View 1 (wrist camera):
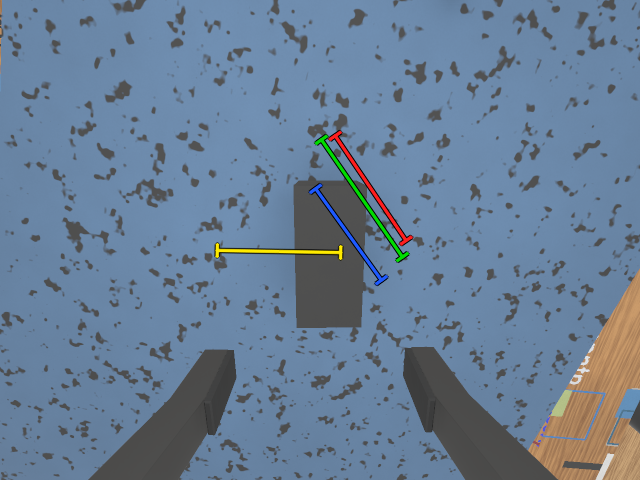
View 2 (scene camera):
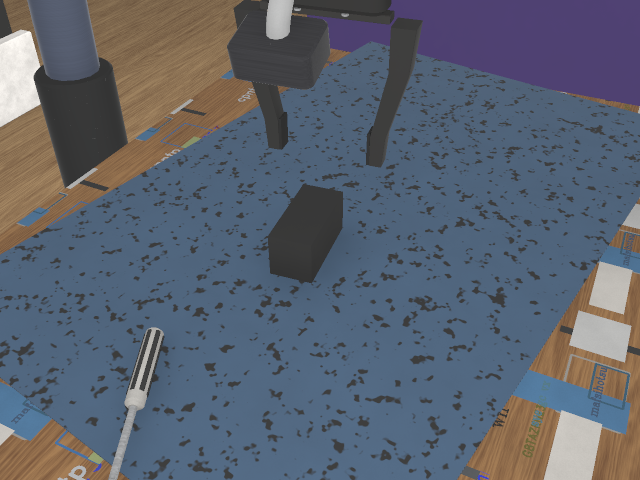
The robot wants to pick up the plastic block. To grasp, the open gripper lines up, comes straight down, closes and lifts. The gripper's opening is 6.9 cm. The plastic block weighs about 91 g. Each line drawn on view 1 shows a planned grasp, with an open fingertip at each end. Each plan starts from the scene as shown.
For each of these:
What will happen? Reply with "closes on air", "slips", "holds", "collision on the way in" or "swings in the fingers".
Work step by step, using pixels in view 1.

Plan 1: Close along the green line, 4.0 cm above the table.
Open fingertips: (321, 139) and (402, 257)
Way in: clear.
Between the pads: nothing. They close 0.2 cm short of it.
Answer: closes on air

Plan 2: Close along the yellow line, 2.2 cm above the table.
Open fingertips: (217, 250) and (340, 252)
Way in: a finger hits the plastic block at (347, 249).
Answer: collision on the way in
